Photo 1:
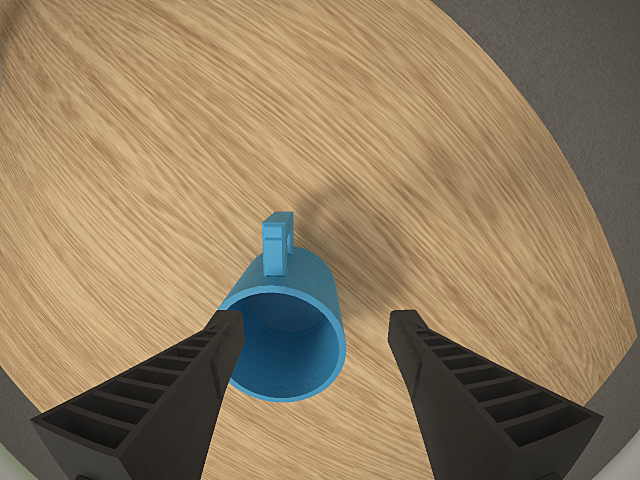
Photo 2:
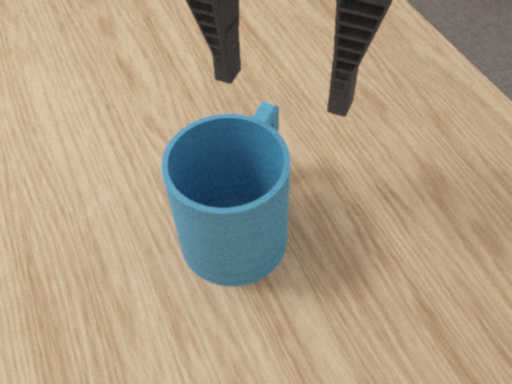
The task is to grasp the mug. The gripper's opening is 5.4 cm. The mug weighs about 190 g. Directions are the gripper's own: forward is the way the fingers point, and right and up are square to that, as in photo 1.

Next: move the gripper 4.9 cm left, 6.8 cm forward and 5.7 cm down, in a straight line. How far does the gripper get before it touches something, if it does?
About 5.1 cm

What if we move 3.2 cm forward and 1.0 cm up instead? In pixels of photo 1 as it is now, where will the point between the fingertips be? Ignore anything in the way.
(316, 275)

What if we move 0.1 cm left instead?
(314, 328)

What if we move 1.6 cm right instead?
(358, 328)

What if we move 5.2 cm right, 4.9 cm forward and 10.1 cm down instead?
(393, 418)

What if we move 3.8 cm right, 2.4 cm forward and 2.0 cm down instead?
(395, 338)

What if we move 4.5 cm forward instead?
(316, 286)

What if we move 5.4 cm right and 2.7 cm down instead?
(441, 377)

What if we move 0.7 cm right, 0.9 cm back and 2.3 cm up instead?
(339, 279)
